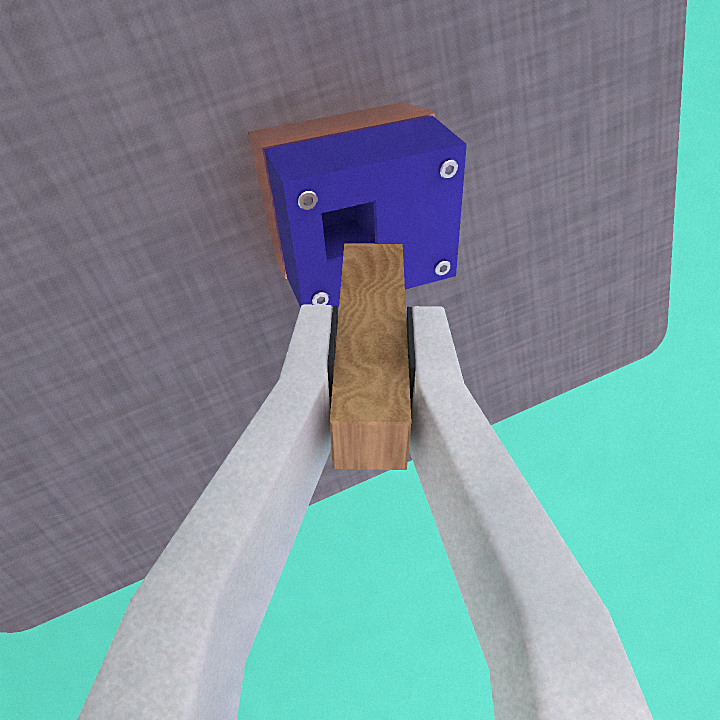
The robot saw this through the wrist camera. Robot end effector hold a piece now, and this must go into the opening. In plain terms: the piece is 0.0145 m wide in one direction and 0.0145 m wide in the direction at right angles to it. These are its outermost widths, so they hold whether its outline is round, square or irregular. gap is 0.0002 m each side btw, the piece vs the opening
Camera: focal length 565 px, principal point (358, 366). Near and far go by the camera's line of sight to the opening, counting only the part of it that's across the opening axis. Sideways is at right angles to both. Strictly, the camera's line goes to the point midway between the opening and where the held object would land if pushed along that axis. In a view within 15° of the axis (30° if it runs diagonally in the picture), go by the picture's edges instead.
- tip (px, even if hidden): (373, 266)
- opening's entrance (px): (350, 232)
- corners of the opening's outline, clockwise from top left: (322, 214), (374, 202), (376, 249), (327, 261)
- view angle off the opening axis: 35.0°
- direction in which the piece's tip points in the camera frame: [0.03, -0.71, 0.71]
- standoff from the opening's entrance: 18.2 mm
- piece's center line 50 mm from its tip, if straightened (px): (460, 401)
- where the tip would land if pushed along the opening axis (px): (350, 232)
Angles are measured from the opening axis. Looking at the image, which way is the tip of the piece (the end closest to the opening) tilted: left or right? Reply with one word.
right
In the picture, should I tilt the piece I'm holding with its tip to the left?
Yes
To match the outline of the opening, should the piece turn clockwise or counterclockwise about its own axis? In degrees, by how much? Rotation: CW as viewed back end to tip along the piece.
counterclockwise, 2.9°
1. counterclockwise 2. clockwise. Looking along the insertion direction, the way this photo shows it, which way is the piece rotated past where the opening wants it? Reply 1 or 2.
2
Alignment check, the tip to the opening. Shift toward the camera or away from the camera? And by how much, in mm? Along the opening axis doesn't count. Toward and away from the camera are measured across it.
0.0 mm
